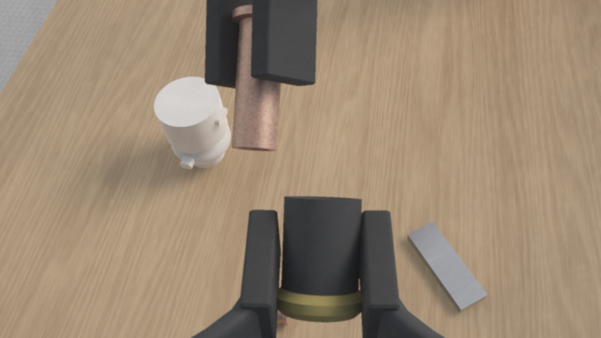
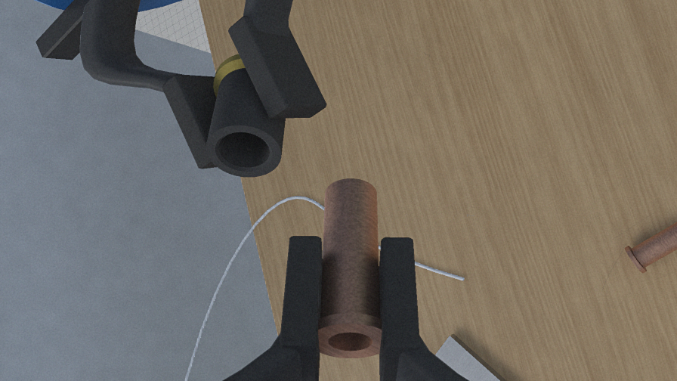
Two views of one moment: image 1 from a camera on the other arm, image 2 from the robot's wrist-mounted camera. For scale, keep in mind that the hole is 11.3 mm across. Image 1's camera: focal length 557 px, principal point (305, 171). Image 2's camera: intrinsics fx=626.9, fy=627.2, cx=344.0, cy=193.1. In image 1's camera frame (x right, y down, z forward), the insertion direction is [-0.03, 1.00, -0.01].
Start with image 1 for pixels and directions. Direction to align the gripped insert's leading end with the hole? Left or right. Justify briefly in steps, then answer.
Tip at (254, 149), hole at (322, 197)
Gap along the axis ≈ 10.7 mm
Pushed straight in, it lands at (252, 192)
Its miss has a component of 70.1 px left
Scale that way ≈ 4.35 px/mm
Offset = 70.1 / 4.35 = 16.1 mm
Final answer: right
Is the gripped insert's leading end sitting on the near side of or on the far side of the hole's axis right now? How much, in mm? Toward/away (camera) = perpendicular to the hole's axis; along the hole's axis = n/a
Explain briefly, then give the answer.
Image 1: tip at (254, 149), hole at (322, 197)
Image 2: tip at (350, 194), hole at (243, 152)
Let g be the gap along the axis, d the offset away from image 1's camera, and s the offset to the right in image 1
s ≈ -16.1 mm
In image 1 it looks 11.4 mm out along the axis: 1.0 g + 0.04 d = 11.4
In image 2 it looks 23.6 mm across the axis (right is positive): 0.85 d - 0.53 s = 23.6
Solving: g = 10.7 mm, d = 17.7 mm
Final answer: far side, 17.7 mm
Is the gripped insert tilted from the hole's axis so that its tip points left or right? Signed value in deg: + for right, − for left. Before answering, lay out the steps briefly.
Tip at (254, 149)
10 mm back along its center line: (256, 108)
If it were straight, that would be at (255, 108)
The difference has a component of 1.2 px right
At about 4.08 px/mm, that's 1.2 / 4.08 = 0.3 mm
Its back end leans asin(0.3 / 10) = 2° that way, so its tip points left
Final answer: -2
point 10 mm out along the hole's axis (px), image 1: (324, 151)
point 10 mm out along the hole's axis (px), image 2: (238, 186)
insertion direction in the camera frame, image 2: [0.02, -0.77, 0.64]
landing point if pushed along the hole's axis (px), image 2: (351, 157)
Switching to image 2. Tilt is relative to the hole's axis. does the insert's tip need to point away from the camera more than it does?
yes
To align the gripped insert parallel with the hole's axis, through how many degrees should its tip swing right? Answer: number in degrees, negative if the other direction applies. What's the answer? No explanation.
1
